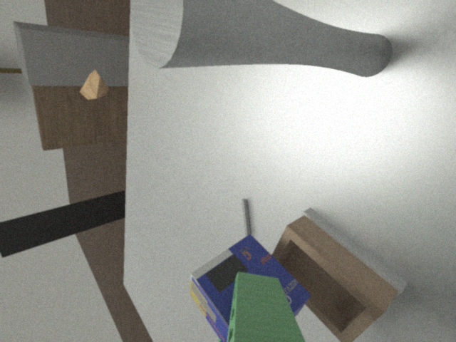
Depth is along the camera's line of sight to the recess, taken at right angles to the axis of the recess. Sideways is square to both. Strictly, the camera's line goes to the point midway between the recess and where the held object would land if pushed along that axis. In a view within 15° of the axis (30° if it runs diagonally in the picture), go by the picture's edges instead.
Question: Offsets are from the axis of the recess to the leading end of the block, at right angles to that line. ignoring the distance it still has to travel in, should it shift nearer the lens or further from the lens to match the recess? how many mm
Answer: nearer the lens, 5 mm
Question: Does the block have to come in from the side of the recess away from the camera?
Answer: Yes
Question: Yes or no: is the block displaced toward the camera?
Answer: No
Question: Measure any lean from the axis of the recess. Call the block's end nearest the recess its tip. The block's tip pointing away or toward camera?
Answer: toward
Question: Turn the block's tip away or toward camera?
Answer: away
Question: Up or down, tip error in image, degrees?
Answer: Up 2°
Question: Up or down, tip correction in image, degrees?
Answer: Down 2°
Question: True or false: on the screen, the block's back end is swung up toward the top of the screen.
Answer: False
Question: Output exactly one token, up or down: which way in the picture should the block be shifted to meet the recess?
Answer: down
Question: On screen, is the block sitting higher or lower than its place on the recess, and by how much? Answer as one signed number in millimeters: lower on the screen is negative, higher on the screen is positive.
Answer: +14 mm
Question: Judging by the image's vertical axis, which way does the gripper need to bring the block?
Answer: Down
